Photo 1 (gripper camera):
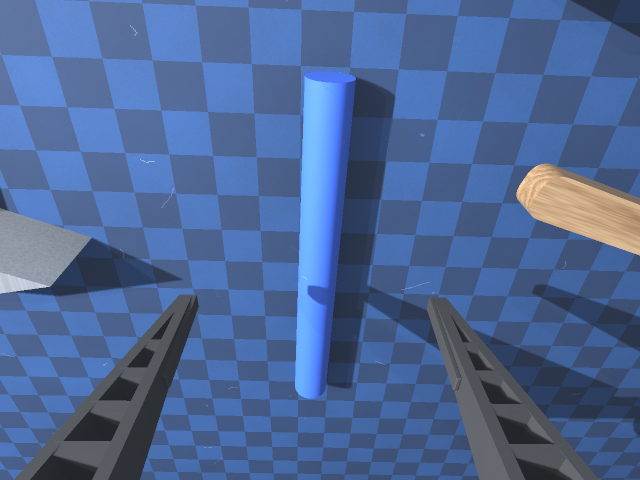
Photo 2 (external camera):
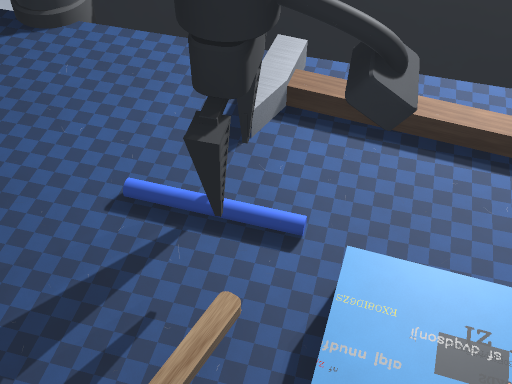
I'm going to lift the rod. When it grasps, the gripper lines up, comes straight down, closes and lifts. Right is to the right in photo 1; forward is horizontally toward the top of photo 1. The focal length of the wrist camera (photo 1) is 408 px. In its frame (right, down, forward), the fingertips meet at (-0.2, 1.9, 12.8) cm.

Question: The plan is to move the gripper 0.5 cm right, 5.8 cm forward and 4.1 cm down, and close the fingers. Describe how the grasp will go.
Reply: It's held firmly, and lifts cleanly.
